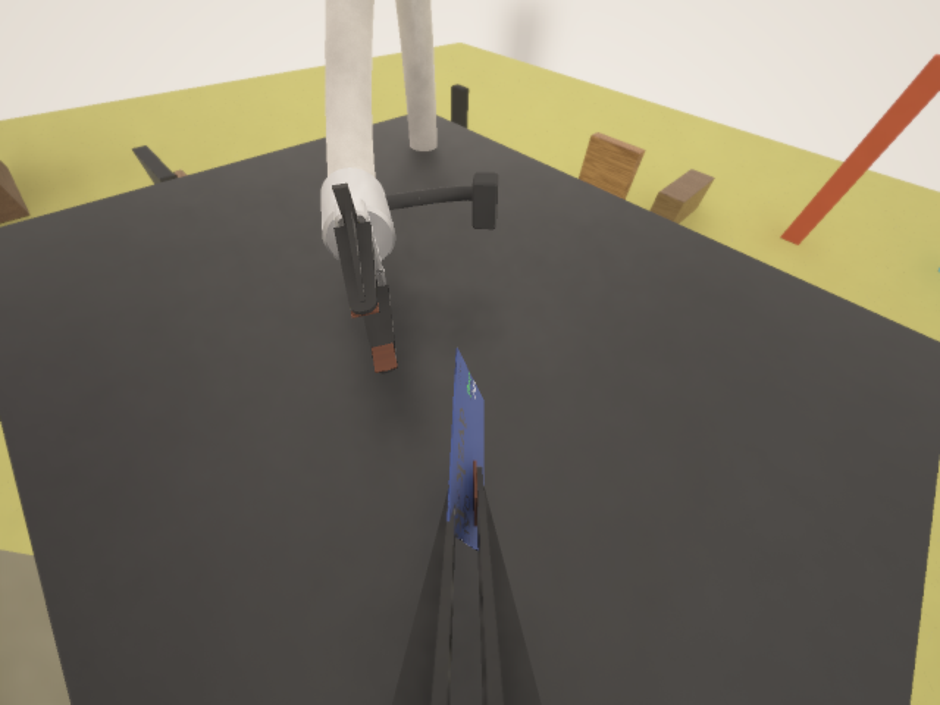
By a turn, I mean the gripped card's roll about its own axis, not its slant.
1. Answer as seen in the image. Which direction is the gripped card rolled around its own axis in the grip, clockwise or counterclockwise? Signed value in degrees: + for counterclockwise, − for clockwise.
+17
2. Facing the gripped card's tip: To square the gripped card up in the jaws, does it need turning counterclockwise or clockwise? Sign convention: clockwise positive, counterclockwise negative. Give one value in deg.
-17
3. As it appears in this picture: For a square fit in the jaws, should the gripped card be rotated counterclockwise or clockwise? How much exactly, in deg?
17° clockwise
